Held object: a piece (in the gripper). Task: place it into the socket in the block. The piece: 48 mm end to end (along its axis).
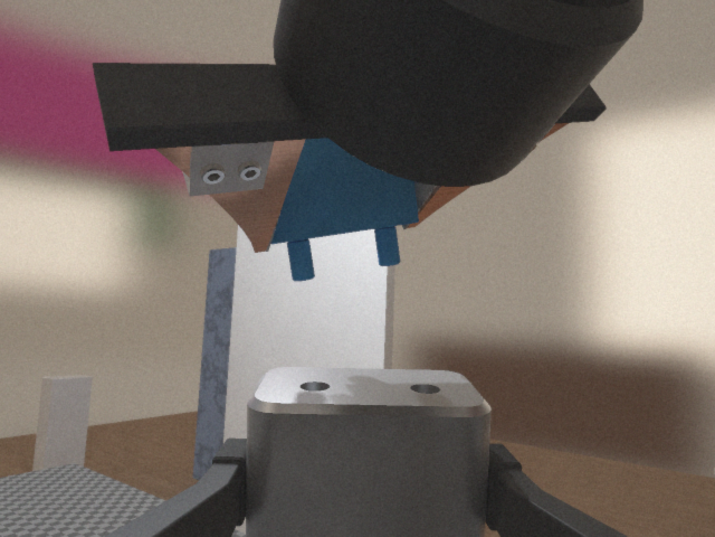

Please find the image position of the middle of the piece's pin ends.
x=347, y=272
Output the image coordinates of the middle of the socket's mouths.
x=370, y=387
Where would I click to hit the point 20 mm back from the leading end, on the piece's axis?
x=339, y=211
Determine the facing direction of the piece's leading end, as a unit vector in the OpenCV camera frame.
[0.14, 0.98, 0.11]
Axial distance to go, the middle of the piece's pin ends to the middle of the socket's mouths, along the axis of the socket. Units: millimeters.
28.4 mm
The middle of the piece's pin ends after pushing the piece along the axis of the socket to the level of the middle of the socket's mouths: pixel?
x=345, y=356
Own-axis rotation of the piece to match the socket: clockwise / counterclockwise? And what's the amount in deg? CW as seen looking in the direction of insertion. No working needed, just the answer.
15° clockwise
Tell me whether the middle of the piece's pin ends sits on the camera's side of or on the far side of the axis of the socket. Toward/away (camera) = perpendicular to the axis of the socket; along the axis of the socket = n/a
far side
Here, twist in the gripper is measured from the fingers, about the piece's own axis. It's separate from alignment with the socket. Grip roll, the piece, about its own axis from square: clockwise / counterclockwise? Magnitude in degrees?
10° clockwise
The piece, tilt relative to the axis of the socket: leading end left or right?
right
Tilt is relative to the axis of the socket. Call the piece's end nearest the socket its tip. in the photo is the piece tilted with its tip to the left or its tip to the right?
right
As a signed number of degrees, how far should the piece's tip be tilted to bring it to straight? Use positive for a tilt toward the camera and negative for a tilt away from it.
+2°
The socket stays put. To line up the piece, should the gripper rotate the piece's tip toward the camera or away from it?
Rotate the tip 2° toward the camera.
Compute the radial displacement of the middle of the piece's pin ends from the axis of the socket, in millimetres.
33.0
